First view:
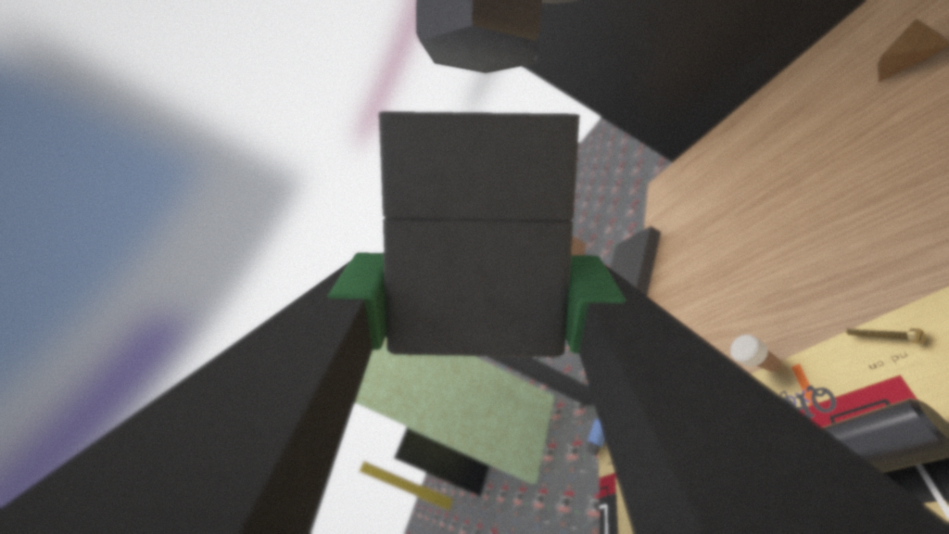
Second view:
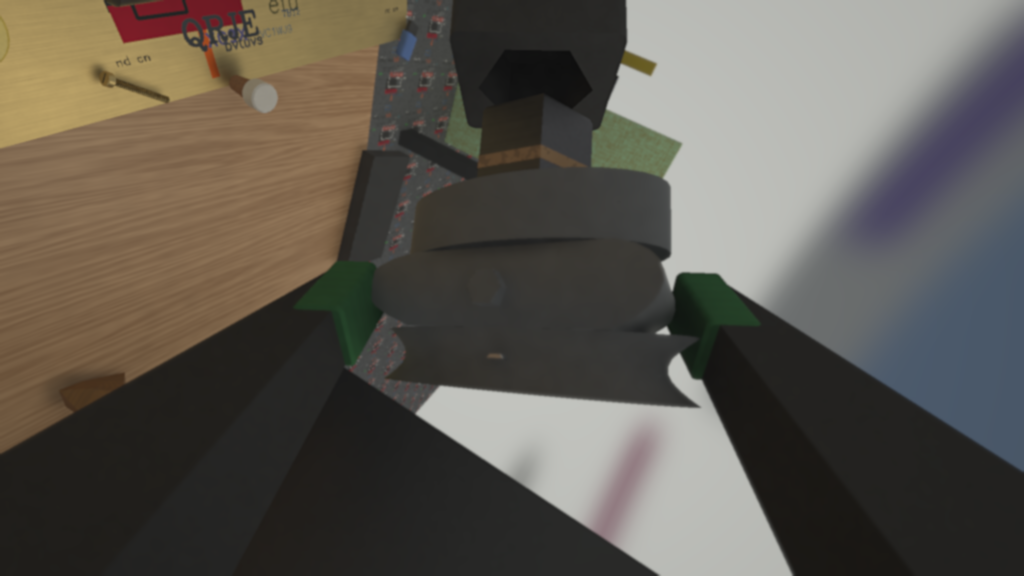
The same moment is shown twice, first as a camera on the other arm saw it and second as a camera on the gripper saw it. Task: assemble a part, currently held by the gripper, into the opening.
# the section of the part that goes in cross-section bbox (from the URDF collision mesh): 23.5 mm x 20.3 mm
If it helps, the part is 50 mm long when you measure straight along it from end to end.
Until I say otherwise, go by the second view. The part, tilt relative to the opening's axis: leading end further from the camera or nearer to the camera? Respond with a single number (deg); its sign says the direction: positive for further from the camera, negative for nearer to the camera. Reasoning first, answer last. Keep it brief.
If it were straight, the part would be seen about 57° from end-on
It's seen about 57° from end-on
Its rear end leans 57 - 57 = 0°
Answer: 0
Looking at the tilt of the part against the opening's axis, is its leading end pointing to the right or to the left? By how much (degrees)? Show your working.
Leading end at [534, 130]
50 mm back along its center line: [517, 389]
If it were straight, that would be at [526, 390]
The difference has a component of 8.6 px to the left
At about 5.78 px/mm, that's 8.6 / 5.78 = 1.5 mm
Its rear end leans asin(1.5 / 50) = 2° that way, so its leading end points to the right
Answer: 2° right
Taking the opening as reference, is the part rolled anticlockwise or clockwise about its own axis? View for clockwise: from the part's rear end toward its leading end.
Anticlockwise
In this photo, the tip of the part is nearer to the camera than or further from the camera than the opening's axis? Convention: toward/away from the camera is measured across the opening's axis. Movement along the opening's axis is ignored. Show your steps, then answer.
The second view: leading end at [534, 130], opening at [535, 89]
The first view: leading end at [480, 53], opening at [478, 127]
Let g be the gap along the axis, d the offset away from the second view's camera, and s the offset to the right in the second view
s ≈ 0.0 mm
In the second view it looks 7.3 mm out along the axis: 0.78 g + 0.62 d = 7.3
In the first view it looks 12.3 mm out along the axis: 0.99 g - 0.16 d = 12.3
Solving: g = 11.9 mm, d = -3.2 mm
Answer: Nearer
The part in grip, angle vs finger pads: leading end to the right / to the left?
Right
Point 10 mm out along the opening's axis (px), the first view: [479, 71]
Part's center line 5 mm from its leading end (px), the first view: [481, 22]
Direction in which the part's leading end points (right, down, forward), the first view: [-0.04, 0.98, 0.19]
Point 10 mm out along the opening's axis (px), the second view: [534, 131]
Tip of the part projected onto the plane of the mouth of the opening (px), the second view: [535, 78]
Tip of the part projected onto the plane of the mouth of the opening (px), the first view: [479, 124]
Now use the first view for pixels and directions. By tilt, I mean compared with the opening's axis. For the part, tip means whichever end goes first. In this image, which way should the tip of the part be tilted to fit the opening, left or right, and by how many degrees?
Right, 2 degrees
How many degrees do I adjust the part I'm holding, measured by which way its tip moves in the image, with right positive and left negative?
2°
